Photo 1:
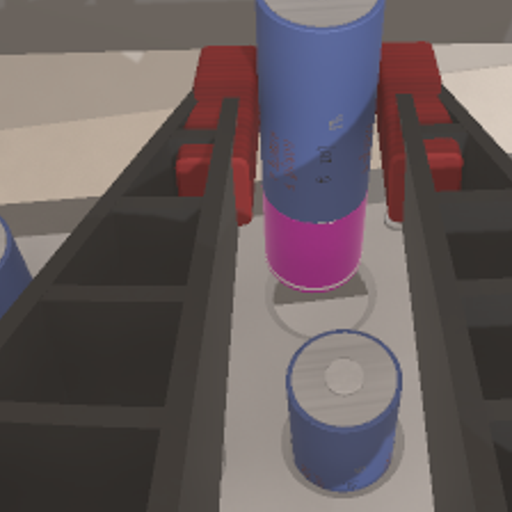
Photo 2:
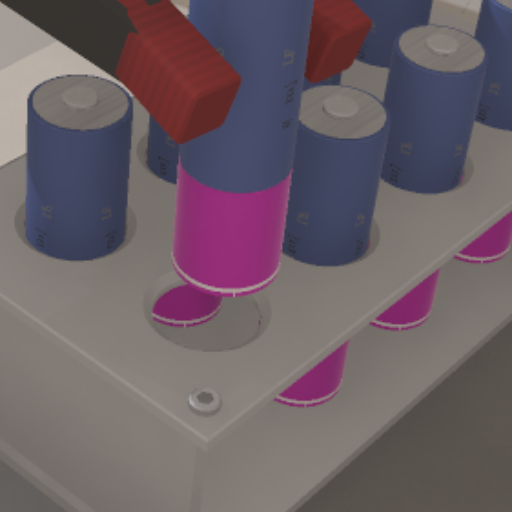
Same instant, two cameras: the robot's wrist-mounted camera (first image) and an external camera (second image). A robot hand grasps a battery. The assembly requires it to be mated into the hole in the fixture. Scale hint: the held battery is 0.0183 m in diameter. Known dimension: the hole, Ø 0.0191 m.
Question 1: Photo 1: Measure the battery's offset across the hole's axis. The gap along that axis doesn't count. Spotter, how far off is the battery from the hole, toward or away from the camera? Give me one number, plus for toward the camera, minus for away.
-2.0 mm

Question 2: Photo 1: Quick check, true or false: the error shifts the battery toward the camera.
False

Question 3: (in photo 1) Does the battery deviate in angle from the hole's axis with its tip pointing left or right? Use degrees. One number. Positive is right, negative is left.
-1.9

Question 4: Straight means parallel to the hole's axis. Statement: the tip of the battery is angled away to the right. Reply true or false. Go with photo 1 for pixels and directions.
false

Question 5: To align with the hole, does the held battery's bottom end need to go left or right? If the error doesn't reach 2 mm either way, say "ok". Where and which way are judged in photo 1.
ok

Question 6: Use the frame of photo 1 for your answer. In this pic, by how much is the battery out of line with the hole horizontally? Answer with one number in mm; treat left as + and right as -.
+1.2 mm

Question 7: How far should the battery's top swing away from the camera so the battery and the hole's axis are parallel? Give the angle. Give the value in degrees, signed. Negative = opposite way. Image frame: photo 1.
-0.7
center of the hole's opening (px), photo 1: (320,292)
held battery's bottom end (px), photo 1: (313,253)
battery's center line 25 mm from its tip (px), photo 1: (315,170)
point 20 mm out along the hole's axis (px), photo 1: (319,235)
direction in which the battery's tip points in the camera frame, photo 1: [-0.02, 0.71, 0.71]
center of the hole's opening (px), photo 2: (207,307)
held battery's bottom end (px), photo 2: (225,261)
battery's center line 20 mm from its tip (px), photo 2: (235,168)
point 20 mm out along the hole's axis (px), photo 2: (217,216)
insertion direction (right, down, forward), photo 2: [-0.10, 0.80, 0.59]
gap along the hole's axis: 1.11 cm
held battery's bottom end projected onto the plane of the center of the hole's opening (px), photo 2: (220,310)
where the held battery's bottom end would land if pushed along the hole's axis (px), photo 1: (314,284)

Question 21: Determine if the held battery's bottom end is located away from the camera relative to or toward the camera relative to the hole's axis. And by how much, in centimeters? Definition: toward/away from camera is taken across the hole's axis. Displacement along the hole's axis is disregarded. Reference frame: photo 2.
0.05 cm toward

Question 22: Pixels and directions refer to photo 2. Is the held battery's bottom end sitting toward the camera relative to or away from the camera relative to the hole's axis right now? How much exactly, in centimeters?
0.05 cm toward
